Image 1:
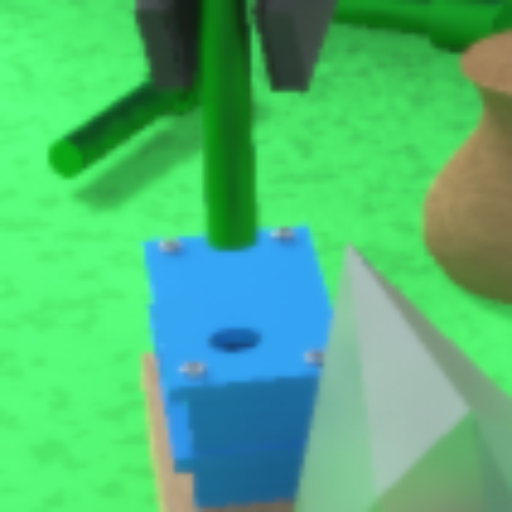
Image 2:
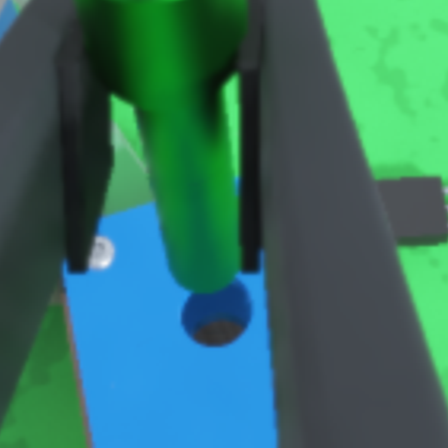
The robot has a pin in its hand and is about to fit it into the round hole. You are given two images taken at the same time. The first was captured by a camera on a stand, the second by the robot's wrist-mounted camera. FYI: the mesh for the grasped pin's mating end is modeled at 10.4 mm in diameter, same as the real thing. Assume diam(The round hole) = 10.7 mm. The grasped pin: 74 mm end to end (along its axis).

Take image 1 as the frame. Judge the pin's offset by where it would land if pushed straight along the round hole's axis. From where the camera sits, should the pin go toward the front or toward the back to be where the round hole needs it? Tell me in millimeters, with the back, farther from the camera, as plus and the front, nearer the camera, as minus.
-0.9 mm
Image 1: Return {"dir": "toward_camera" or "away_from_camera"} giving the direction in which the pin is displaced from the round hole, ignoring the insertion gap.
{"dir": "away_from_camera"}
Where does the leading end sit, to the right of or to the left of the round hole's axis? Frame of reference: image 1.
right
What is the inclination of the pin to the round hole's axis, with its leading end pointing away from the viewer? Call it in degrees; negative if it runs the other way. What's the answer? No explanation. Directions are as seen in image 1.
-1
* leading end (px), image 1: (232, 241)
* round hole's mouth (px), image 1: (235, 339)
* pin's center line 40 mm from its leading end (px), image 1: (224, 46)
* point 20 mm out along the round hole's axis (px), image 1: (228, 245)
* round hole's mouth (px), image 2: (216, 309)
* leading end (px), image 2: (205, 254)
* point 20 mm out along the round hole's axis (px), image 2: (209, 247)
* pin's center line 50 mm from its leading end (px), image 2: (172, 59)
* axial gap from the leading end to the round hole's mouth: 20.4 mm
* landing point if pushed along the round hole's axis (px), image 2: (212, 316)
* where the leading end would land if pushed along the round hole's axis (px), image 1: (238, 337)
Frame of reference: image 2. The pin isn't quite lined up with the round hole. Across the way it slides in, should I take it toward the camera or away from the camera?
away
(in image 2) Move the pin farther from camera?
Yes
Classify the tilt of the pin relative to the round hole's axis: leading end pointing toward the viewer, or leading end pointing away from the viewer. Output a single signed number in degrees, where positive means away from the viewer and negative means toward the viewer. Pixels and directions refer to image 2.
1
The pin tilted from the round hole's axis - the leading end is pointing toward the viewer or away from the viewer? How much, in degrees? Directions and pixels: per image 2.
away, 1°
